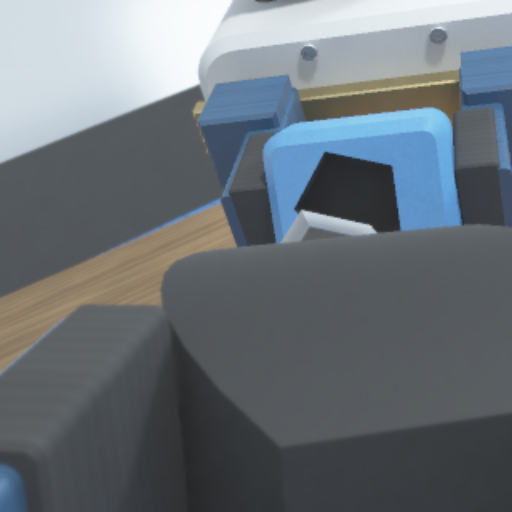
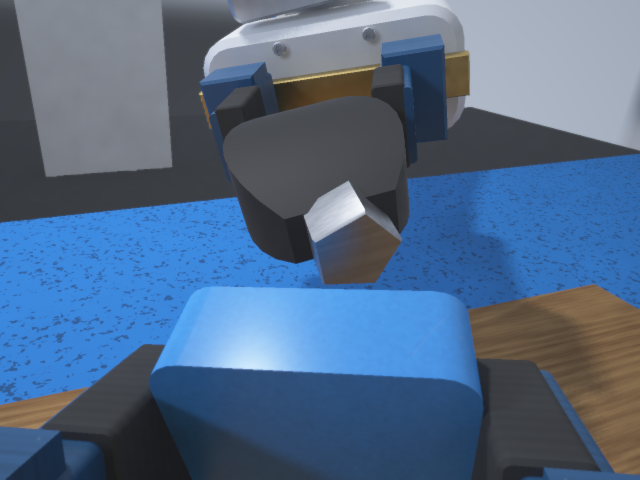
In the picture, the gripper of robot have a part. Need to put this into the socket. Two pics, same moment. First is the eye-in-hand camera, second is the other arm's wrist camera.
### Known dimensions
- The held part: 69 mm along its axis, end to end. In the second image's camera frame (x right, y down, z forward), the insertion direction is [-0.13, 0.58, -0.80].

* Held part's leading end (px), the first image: (322, 263)
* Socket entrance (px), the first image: (350, 203)
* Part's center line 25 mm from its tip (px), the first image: (347, 313)
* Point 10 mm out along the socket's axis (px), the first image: (341, 217)
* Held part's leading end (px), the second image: (356, 254)
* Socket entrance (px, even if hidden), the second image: (343, 355)
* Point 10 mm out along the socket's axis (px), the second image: (348, 309)
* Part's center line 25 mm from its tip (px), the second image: (329, 194)
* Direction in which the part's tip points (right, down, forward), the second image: [0.21, 0.56, -0.80]
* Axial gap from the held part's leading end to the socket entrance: 29.0 mm
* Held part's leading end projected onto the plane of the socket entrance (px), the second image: (344, 366)
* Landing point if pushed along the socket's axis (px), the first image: (352, 217)
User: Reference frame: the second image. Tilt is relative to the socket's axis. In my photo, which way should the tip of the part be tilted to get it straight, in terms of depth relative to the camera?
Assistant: Away from the camera
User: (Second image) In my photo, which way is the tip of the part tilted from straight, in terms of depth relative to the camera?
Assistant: Toward the camera
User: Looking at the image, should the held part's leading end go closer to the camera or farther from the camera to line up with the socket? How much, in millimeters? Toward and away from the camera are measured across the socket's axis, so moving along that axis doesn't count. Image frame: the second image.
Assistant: 2.8 mm closer
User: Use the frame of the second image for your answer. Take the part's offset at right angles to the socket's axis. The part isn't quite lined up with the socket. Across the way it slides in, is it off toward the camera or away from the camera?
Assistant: away
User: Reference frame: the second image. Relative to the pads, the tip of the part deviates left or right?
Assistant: Right
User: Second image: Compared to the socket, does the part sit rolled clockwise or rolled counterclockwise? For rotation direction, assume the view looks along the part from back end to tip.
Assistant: Clockwise
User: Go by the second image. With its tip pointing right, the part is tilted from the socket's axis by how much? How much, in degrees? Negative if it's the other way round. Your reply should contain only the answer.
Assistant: +20
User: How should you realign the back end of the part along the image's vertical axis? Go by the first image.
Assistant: Tilt it down
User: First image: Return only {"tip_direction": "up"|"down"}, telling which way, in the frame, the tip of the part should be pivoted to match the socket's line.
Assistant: {"tip_direction": "up"}
